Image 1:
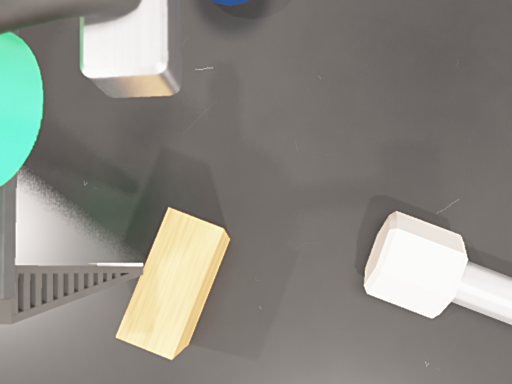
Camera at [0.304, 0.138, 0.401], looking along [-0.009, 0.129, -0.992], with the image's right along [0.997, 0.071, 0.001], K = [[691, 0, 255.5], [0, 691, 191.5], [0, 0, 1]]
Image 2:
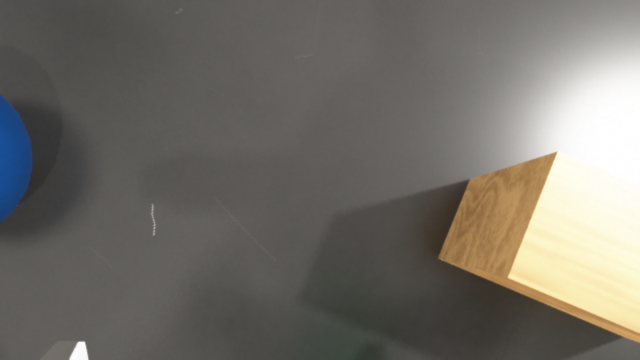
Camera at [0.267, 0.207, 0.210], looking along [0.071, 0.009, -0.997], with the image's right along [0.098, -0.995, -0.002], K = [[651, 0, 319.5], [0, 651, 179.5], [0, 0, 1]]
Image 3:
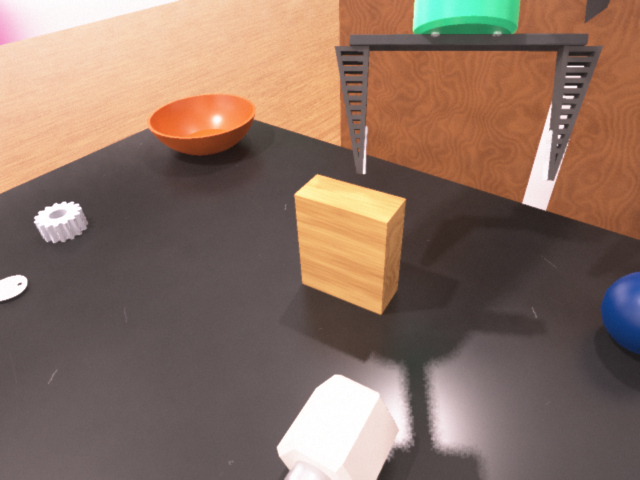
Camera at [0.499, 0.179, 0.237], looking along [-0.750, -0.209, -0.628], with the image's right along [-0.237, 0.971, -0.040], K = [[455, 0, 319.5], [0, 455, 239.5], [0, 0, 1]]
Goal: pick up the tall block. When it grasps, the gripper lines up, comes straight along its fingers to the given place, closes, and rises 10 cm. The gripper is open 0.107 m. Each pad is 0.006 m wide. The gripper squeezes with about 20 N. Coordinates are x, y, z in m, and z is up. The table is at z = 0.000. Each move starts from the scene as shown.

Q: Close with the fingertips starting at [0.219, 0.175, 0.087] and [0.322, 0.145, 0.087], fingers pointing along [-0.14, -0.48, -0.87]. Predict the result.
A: The fingers miss it, and close on air.

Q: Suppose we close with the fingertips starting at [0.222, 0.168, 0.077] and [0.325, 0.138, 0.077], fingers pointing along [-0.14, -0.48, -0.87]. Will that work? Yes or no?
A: Yes

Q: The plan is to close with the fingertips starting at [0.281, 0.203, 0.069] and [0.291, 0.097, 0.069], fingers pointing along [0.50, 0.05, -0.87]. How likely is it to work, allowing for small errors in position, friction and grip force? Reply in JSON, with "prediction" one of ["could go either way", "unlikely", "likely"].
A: {"prediction": "unlikely"}

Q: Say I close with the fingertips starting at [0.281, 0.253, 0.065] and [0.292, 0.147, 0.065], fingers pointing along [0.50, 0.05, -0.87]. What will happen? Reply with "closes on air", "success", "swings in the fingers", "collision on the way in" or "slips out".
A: collision on the way in

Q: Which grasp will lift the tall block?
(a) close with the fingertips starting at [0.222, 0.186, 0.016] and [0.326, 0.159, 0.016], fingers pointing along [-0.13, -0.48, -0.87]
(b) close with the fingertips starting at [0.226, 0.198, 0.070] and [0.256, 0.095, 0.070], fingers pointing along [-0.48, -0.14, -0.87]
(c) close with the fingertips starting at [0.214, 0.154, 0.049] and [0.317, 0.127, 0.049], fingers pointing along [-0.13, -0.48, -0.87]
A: (c)

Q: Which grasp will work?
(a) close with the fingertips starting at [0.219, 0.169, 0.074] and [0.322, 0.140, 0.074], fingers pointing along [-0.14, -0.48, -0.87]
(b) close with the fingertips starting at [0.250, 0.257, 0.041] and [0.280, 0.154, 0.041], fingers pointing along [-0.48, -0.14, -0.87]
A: (a)

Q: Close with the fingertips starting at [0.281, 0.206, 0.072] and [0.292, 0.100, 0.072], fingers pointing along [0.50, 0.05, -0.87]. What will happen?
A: It slips out as the fingers close.

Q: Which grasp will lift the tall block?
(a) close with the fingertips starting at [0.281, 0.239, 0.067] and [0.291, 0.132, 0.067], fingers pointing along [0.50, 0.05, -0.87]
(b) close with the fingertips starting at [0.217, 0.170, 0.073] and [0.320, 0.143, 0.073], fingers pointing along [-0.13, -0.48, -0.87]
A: (b)
